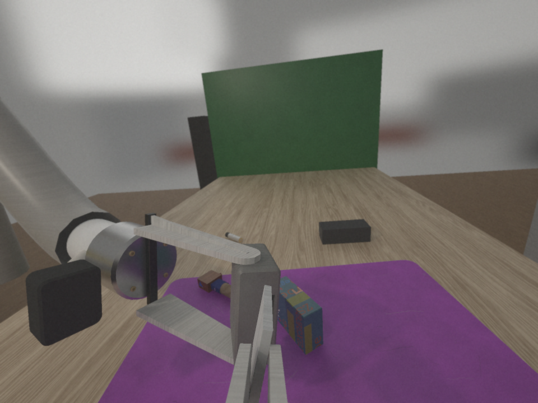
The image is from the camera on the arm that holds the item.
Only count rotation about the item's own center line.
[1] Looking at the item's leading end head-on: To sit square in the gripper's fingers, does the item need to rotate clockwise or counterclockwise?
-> Clockwise
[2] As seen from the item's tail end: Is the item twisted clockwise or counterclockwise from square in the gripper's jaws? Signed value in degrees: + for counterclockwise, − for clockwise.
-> -9
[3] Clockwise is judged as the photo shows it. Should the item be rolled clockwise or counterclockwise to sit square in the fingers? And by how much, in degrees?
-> Counterclockwise, 9°
